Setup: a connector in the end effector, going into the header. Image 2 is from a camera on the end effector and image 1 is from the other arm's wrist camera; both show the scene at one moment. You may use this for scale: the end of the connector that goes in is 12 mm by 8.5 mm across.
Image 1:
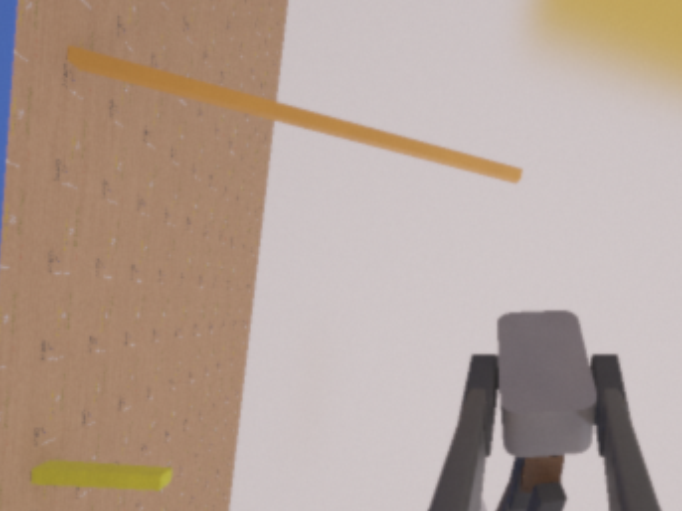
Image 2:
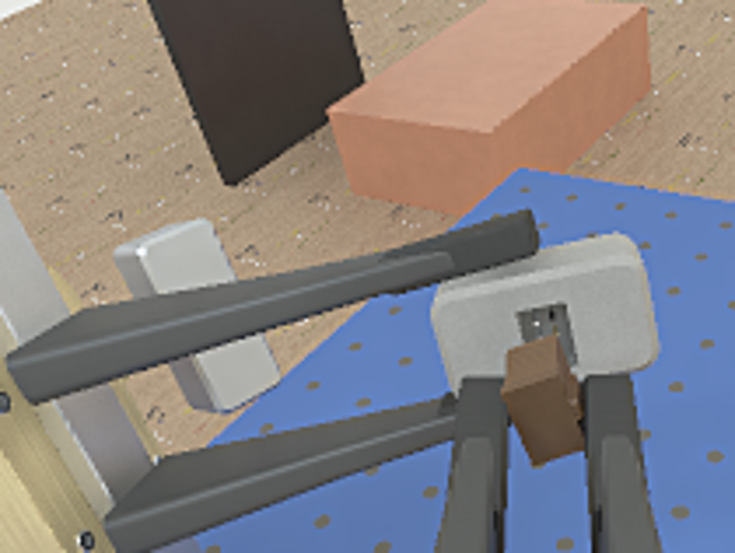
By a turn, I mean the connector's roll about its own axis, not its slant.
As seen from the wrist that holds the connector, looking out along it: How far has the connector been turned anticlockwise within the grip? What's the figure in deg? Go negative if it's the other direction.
20

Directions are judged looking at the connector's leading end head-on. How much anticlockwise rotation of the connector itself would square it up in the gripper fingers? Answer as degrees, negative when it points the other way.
20

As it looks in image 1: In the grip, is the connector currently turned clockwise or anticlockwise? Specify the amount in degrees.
clockwise, 20 degrees

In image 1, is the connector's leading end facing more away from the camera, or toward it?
toward

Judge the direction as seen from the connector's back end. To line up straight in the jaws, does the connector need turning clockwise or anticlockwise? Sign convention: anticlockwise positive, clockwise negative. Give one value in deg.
-20
